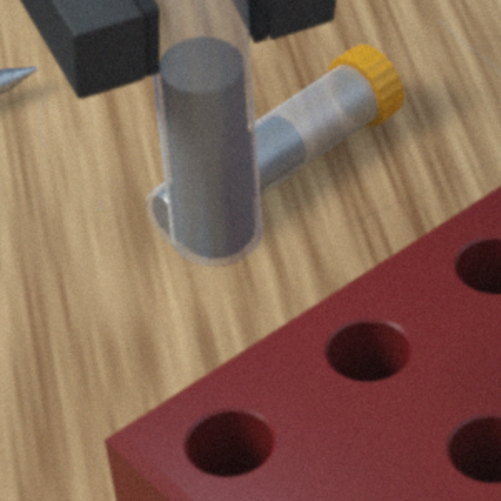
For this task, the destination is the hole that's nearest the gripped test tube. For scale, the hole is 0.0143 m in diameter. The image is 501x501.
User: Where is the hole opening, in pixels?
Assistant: [229, 441]
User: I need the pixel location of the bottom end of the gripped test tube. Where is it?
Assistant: [217, 237]
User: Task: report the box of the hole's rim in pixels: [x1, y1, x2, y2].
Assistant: [186, 409, 273, 474]
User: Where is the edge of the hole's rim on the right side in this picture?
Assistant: [273, 436]
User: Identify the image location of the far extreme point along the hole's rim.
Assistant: [226, 409]
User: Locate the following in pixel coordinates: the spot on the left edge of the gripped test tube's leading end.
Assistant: [176, 241]
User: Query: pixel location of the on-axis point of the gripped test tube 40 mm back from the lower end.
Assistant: [198, 30]
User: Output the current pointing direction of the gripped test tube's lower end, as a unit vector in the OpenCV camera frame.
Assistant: [0.00, 0.68, 0.73]
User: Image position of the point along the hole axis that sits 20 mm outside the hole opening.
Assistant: [219, 357]
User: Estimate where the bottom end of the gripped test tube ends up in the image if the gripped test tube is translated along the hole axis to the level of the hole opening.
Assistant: [240, 438]
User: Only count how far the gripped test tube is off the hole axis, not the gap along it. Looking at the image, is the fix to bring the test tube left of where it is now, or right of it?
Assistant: The fix is to bring it left.
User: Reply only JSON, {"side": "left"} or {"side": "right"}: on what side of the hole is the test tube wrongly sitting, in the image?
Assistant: {"side": "right"}
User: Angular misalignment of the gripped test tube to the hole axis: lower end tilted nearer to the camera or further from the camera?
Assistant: further
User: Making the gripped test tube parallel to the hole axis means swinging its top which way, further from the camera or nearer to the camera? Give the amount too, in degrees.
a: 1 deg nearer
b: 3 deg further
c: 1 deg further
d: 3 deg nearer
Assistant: b
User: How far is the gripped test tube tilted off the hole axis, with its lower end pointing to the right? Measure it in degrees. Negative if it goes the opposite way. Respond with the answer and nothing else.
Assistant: -1
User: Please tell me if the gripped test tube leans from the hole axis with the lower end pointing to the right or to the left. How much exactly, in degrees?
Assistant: left, 1 deg
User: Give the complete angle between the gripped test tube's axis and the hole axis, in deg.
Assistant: 3 deg
